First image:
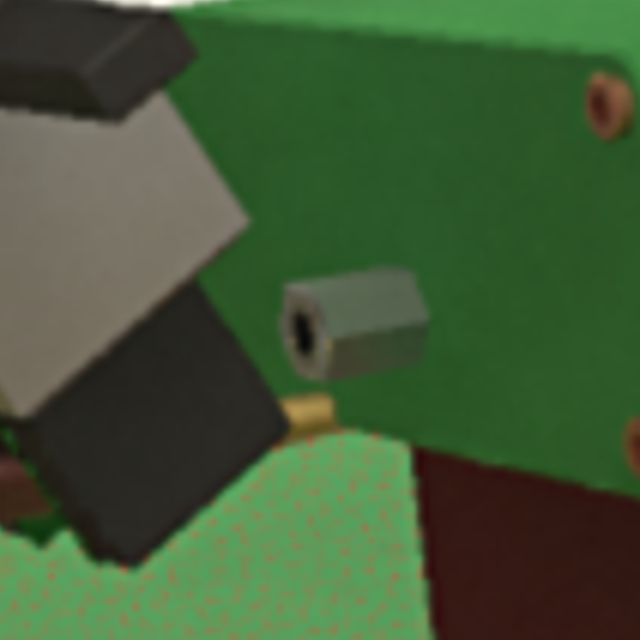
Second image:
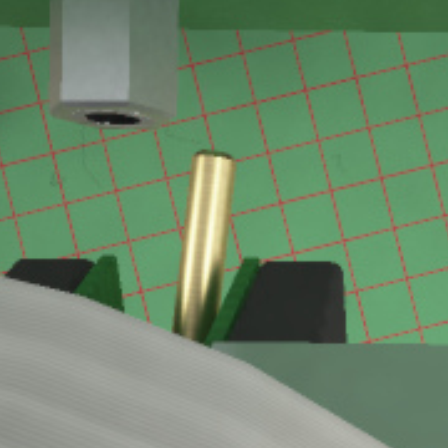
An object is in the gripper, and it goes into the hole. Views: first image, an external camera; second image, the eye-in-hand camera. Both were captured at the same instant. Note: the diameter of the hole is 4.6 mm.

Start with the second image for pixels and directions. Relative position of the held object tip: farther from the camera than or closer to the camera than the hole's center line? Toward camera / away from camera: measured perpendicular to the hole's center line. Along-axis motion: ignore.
farther

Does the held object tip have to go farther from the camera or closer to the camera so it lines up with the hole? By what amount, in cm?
closer, 0.5 cm

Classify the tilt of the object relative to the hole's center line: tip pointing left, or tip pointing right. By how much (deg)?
right, 6°

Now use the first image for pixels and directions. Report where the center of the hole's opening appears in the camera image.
(302, 334)

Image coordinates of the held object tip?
(331, 411)

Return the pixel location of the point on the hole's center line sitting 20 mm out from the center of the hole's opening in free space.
(124, 366)

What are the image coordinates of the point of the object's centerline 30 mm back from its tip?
(47, 458)

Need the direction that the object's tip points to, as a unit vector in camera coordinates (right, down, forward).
[0.96, -0.12, 0.26]

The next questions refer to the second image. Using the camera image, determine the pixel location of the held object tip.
(215, 153)

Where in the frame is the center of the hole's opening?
(112, 118)

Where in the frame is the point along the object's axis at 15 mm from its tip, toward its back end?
(196, 317)

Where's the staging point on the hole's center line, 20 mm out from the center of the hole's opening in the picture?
(109, 353)

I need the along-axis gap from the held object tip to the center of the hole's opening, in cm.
0.2 cm

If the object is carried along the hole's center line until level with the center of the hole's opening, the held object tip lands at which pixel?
(215, 136)

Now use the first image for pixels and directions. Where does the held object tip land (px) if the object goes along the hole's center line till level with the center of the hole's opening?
(345, 408)

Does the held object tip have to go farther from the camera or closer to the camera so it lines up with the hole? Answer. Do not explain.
farther

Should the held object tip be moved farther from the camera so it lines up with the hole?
yes
